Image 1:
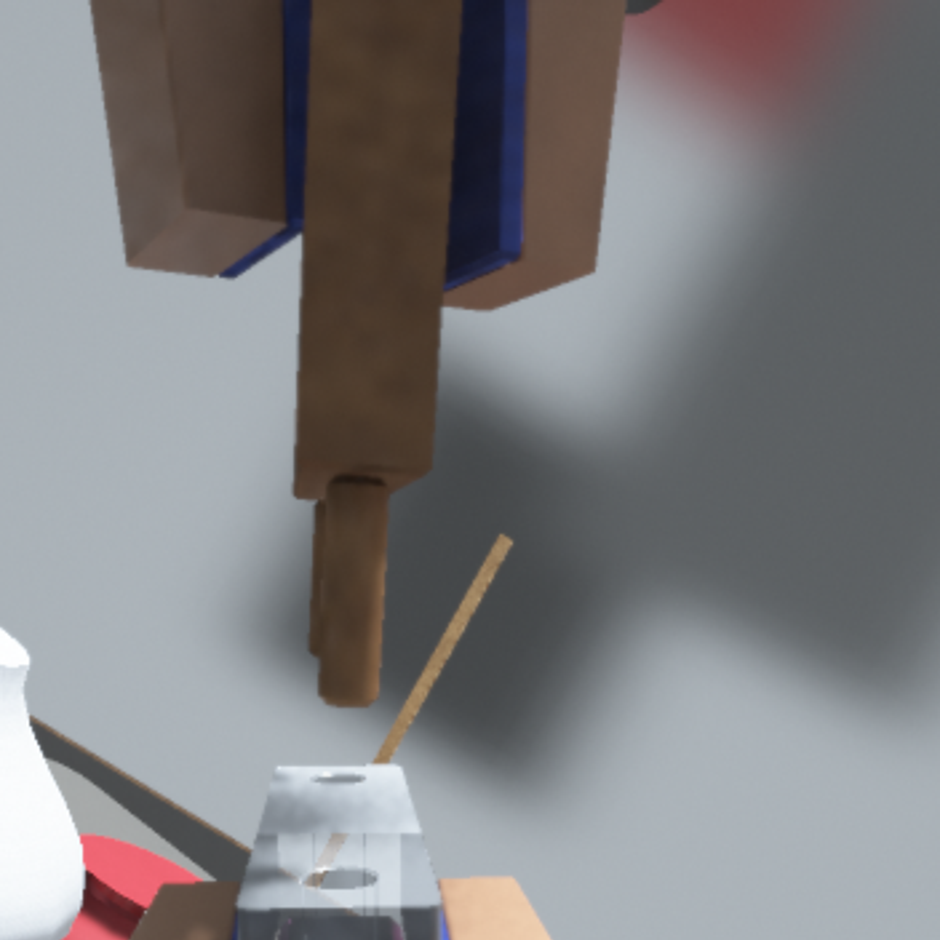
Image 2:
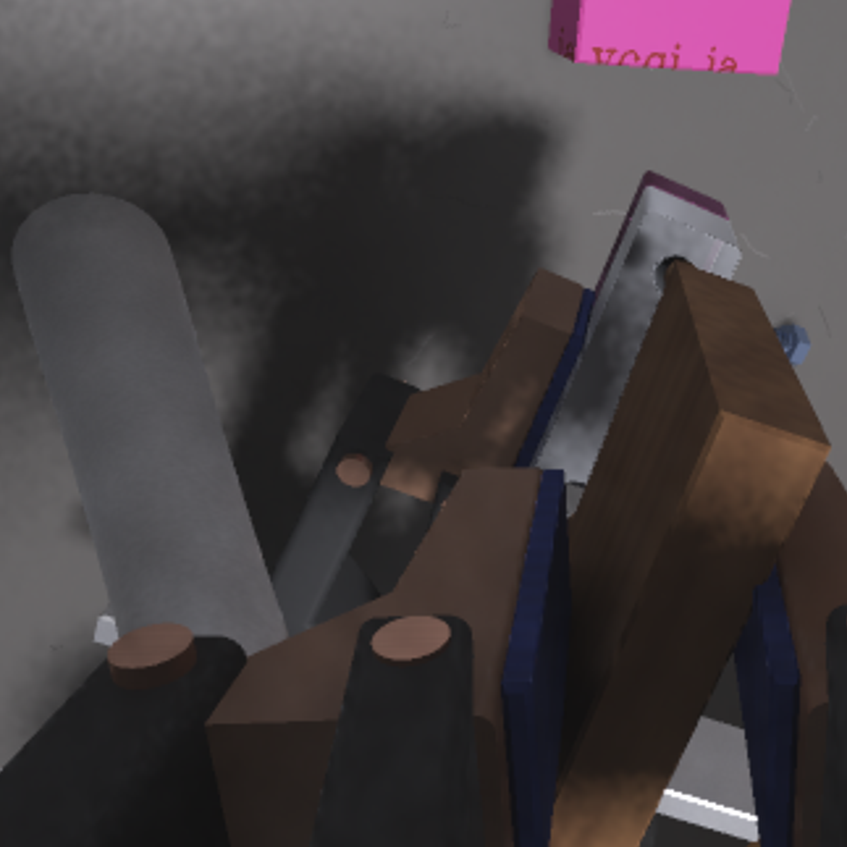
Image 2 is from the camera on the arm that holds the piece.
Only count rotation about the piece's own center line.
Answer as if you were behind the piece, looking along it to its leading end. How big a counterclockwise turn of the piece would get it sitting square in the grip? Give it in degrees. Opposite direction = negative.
22
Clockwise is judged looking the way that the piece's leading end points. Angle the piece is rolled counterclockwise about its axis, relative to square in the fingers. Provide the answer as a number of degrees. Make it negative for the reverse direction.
-22
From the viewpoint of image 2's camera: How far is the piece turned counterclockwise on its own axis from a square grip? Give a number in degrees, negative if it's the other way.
-22
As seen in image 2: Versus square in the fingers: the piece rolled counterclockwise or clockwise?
clockwise
